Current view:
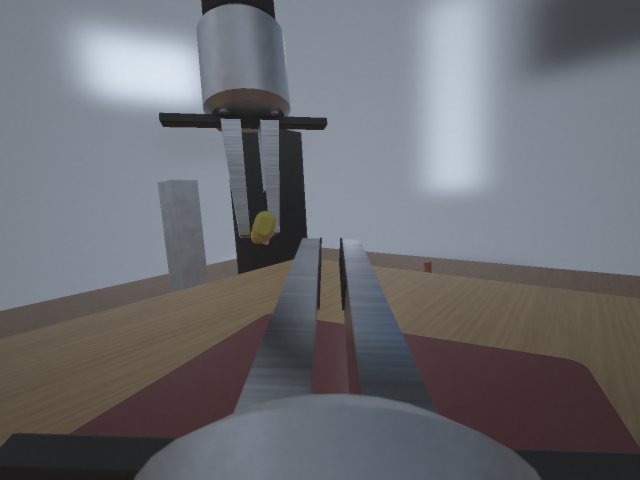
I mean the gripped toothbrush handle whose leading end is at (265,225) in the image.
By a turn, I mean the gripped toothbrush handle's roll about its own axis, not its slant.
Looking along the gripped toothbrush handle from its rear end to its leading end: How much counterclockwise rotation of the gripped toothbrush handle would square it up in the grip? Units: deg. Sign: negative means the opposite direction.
-19
